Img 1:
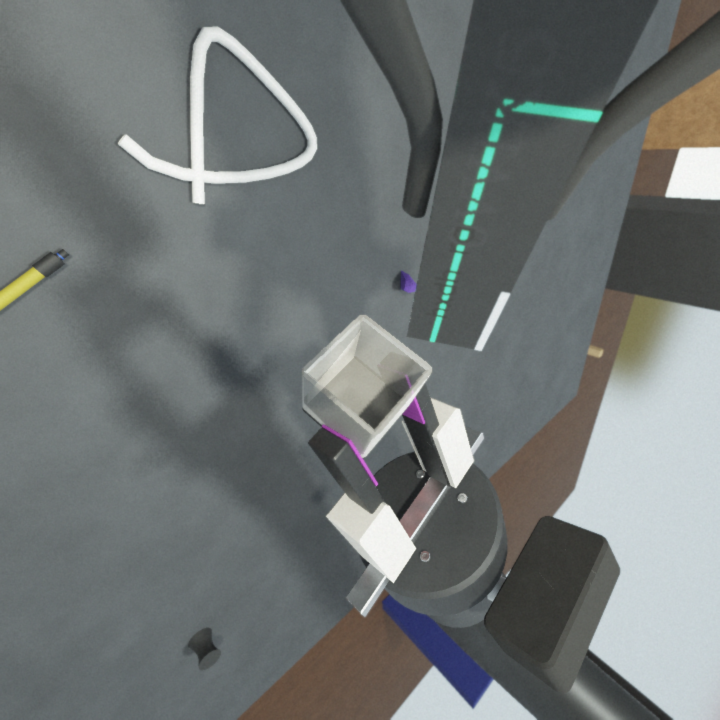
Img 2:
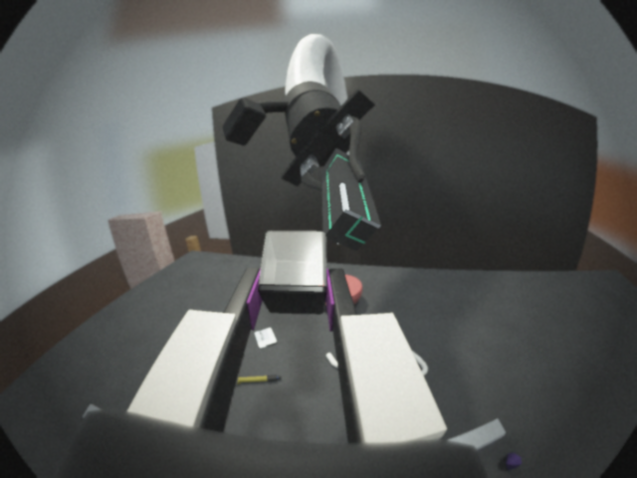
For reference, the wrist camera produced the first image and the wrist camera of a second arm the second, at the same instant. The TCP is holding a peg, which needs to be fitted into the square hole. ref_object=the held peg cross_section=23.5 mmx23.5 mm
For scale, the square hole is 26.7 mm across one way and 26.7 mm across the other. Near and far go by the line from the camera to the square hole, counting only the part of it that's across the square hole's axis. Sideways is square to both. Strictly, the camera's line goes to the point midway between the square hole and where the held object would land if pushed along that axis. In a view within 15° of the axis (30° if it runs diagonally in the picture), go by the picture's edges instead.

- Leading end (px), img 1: x=447, y=315
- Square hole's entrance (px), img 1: x=368, y=370
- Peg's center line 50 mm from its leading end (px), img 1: x=494, y=169
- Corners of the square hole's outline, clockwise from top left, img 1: x=307, y=371, x=363, y=319, x=426, y=369, x=374, y=428
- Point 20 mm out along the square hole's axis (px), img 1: x=379, y=338
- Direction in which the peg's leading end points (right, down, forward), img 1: [-0.03, 0.54, 0.84]
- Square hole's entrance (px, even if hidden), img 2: x=297, y=248
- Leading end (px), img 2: x=351, y=231
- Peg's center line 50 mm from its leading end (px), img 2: x=344, y=184
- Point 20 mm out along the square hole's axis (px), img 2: x=299, y=221
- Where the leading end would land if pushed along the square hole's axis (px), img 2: x=352, y=241
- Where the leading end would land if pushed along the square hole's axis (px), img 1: x=440, y=326
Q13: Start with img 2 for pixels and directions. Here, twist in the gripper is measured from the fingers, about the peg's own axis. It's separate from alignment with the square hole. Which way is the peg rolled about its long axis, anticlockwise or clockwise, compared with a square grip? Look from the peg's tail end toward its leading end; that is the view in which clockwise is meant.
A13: Clockwise
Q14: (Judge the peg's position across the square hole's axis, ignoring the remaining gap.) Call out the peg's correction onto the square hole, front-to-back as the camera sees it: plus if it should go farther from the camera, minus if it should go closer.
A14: +6 mm
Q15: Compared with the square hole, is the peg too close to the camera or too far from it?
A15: Too close
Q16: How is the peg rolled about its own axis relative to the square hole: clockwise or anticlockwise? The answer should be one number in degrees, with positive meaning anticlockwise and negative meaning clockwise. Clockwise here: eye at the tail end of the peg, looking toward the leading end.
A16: +27
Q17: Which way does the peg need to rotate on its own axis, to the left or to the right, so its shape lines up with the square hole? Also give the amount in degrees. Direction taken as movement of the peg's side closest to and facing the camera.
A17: Left, 27 degrees
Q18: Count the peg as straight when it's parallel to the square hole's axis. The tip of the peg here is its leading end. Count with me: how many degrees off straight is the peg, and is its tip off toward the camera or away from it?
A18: 9 degrees, toward the camera.
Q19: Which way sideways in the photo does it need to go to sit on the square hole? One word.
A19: left
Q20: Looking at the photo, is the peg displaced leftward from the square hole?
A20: No
